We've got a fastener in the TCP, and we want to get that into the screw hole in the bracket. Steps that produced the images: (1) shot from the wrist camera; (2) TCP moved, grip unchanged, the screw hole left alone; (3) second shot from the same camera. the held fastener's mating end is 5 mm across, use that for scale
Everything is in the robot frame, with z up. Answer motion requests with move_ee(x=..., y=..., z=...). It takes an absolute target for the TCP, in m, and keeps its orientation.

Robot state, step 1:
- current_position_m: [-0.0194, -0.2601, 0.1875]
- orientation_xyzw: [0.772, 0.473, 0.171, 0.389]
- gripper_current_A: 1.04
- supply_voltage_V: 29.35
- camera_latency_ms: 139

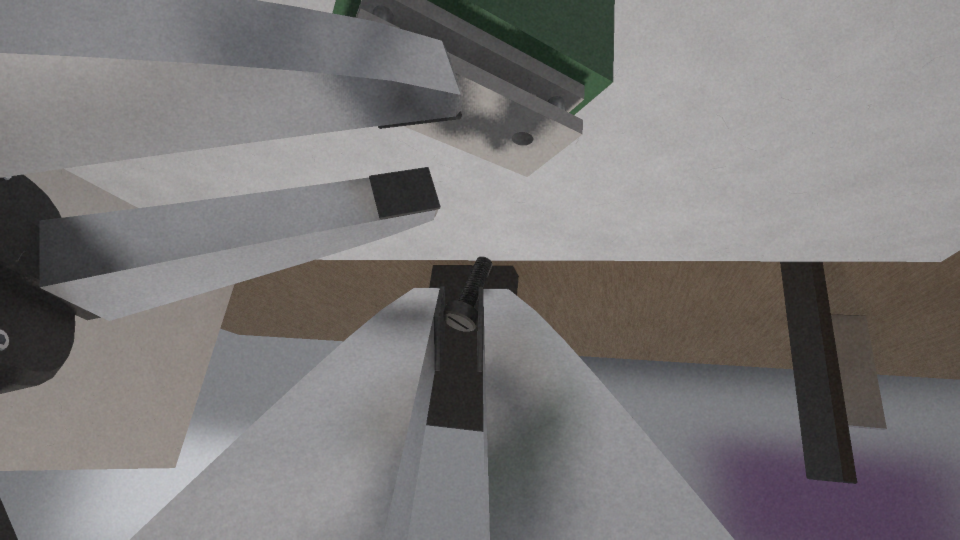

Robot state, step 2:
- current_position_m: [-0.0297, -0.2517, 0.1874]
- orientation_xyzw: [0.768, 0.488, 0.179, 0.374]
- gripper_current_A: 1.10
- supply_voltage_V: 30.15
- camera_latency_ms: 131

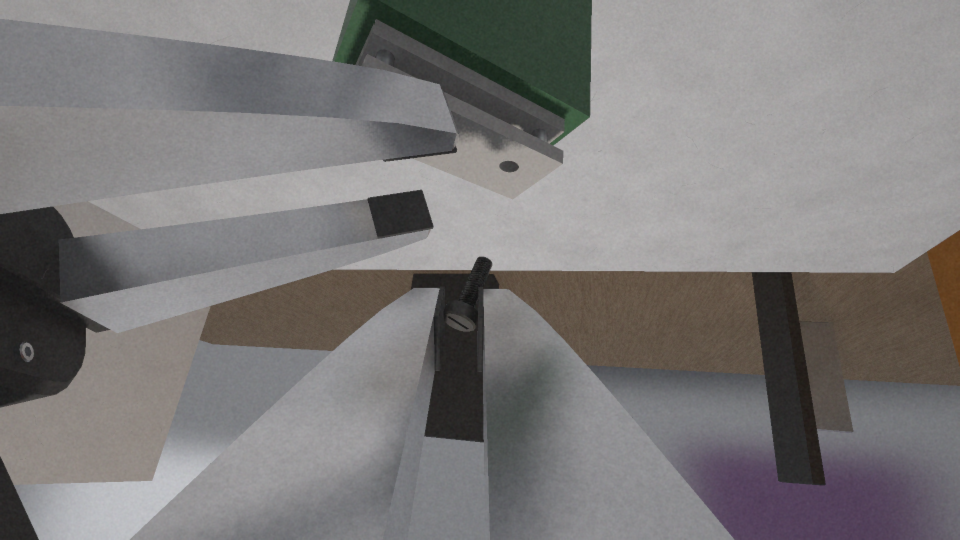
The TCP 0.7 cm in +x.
move_ee(x=-0.0227, y=-0.2517, z=0.1874)
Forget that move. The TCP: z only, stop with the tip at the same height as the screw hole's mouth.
move_ee(x=-0.0297, y=-0.2517, z=0.1546)
